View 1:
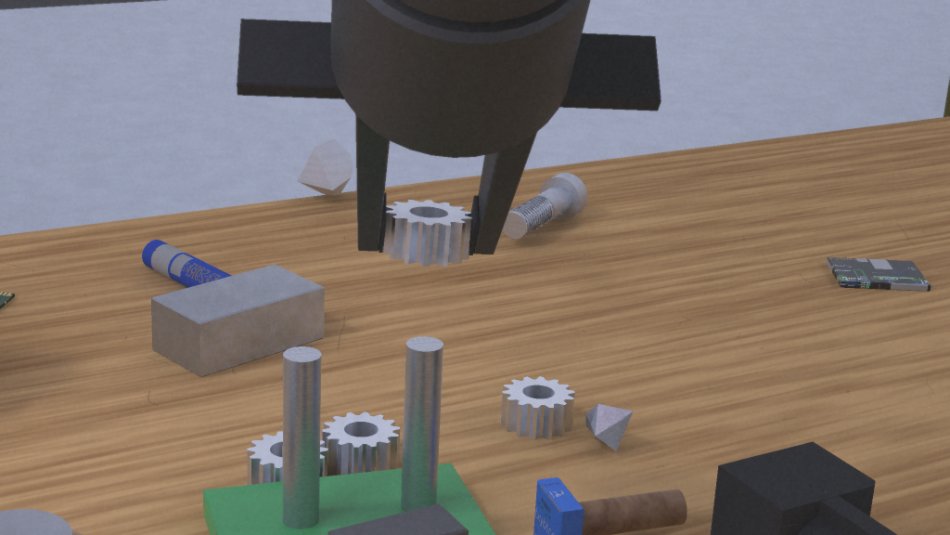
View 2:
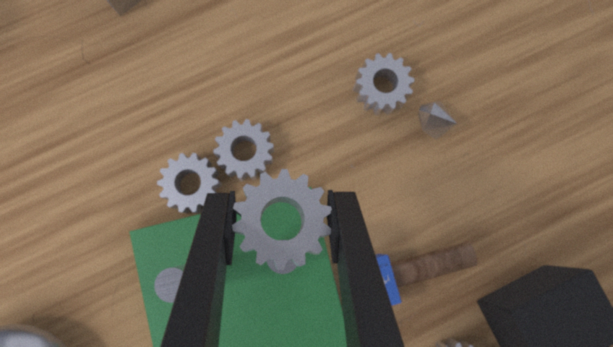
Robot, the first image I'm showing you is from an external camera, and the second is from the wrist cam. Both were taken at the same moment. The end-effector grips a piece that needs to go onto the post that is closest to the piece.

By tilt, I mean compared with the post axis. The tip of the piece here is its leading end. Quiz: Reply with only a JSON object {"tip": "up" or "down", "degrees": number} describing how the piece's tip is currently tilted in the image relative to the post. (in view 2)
{"tip": "down", "degrees": 2}
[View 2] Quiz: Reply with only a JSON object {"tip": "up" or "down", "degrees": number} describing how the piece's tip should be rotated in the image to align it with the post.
{"tip": "up", "degrees": 2}
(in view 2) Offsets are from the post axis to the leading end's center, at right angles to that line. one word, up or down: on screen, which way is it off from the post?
up
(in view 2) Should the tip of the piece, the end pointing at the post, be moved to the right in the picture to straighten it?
Yes
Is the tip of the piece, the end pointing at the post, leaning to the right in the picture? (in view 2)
No
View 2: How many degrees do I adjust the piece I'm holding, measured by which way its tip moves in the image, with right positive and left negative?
2°
